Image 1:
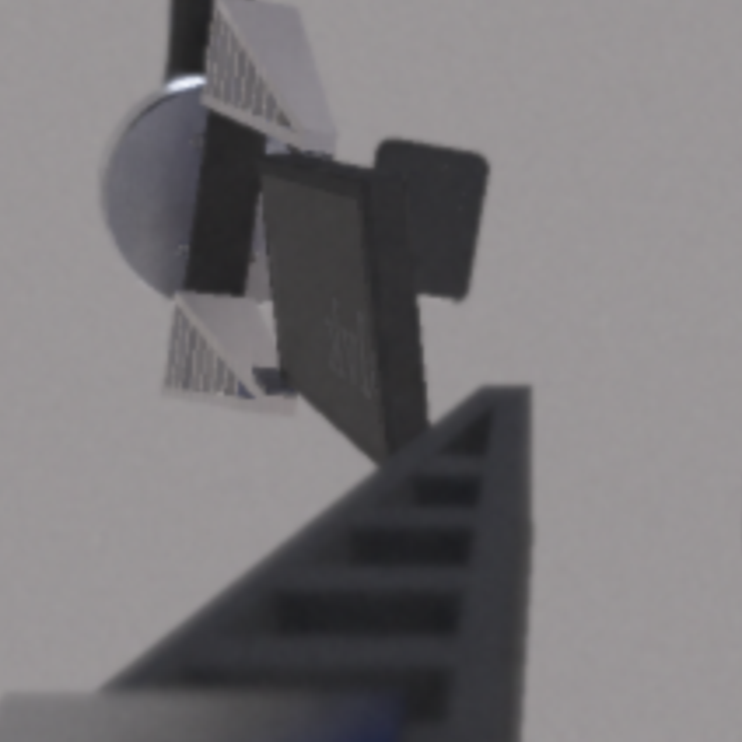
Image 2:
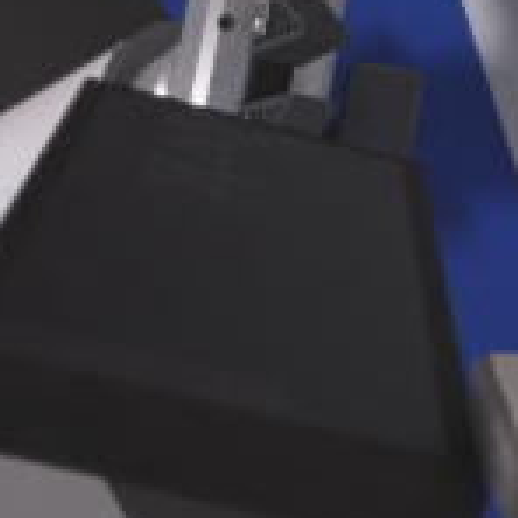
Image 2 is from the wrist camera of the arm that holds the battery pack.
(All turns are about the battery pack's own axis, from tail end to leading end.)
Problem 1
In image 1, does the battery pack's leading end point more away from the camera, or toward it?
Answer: toward
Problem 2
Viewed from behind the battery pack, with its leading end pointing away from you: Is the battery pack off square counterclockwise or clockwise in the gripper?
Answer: clockwise
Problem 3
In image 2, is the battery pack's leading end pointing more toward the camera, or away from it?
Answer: away
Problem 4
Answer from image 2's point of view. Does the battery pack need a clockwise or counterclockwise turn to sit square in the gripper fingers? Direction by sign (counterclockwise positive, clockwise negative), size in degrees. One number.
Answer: 14
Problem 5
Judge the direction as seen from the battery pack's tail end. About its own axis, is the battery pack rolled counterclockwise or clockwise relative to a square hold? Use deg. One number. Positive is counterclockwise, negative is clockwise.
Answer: -14
